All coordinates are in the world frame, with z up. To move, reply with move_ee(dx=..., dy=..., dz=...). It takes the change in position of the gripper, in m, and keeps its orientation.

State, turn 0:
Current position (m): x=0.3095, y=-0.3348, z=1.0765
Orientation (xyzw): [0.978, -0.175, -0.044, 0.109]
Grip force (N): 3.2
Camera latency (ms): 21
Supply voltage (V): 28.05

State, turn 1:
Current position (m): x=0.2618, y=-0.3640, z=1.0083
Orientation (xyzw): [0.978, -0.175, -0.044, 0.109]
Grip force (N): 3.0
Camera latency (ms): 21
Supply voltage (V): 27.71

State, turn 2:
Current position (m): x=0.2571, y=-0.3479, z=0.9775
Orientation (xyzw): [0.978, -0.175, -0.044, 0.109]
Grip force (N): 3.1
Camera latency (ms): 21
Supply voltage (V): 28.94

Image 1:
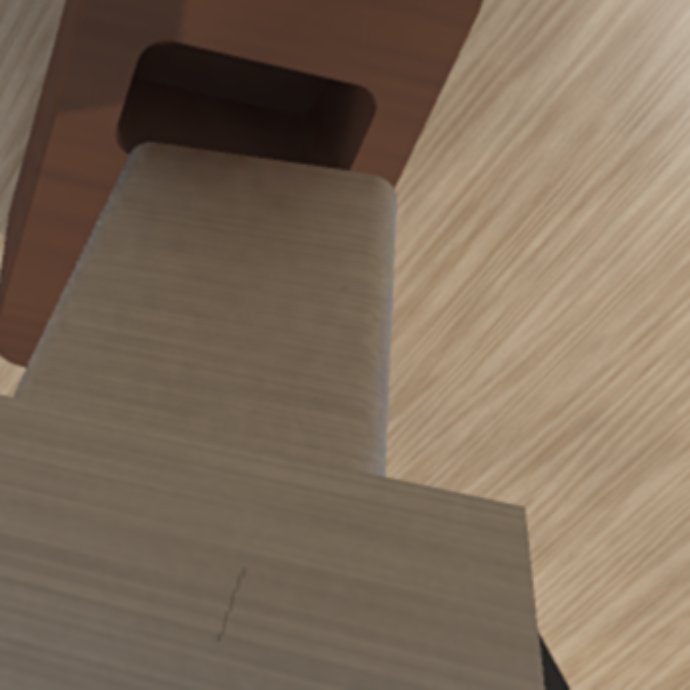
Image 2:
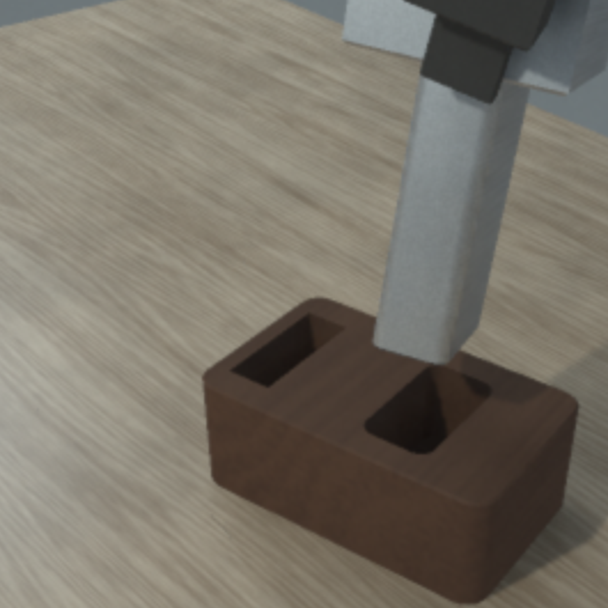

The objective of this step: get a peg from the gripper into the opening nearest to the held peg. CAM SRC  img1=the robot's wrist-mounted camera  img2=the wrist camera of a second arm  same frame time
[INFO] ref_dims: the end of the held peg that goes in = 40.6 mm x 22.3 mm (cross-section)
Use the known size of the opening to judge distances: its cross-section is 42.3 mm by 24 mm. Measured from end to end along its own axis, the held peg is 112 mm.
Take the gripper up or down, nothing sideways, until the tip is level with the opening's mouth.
move_ee(dx=0.0000, dy=0.0000, dz=-0.0252)
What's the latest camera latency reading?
21 ms
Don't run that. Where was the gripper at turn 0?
x=0.3095, y=-0.3348, z=1.0765
